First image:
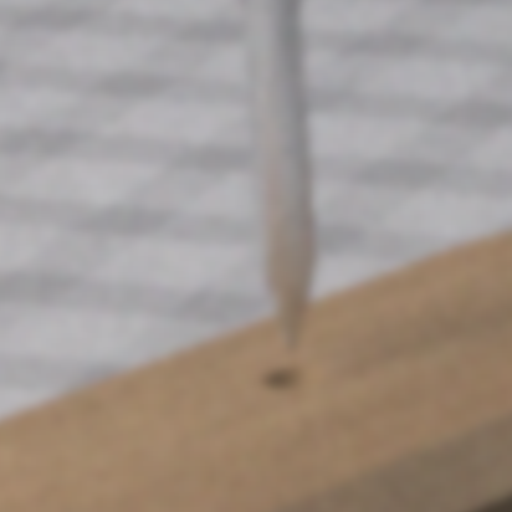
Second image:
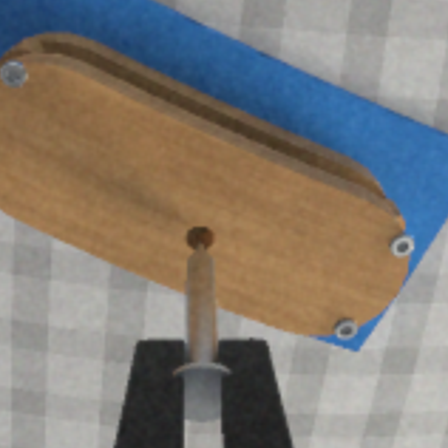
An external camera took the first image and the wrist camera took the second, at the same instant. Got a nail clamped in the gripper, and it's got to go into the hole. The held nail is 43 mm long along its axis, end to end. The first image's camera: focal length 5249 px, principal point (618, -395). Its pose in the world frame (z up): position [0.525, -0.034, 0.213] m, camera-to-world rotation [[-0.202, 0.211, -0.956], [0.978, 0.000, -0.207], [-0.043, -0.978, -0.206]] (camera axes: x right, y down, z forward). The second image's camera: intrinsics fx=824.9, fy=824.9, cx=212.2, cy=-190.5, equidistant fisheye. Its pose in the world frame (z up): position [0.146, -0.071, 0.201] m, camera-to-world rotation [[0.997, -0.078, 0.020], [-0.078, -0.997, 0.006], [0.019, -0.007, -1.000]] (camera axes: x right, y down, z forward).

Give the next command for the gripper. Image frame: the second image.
It's lined up and straight, so push it straight in.
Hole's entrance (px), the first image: (292, 378)
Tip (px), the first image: (292, 349)
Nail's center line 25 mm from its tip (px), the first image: (274, 49)
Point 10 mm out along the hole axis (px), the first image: (285, 260)
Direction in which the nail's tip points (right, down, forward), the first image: [0.04, 0.98, 0.21]
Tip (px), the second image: (200, 244)
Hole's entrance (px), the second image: (200, 238)
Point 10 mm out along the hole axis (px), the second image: (200, 266)
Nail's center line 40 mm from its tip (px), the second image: (202, 382)
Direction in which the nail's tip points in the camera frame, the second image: [-0.02, 0.01, 1.00]
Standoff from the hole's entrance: 2.5 mm
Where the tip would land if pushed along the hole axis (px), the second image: (200, 237)
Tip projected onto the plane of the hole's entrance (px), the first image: (294, 379)
